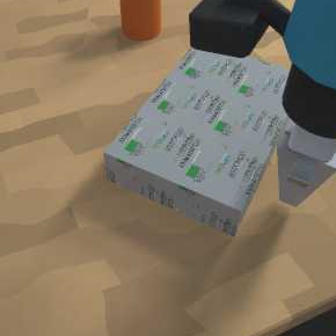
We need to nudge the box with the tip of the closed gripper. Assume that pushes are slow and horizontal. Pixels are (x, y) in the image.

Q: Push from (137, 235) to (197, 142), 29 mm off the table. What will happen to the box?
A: It slides along with almost no turn.
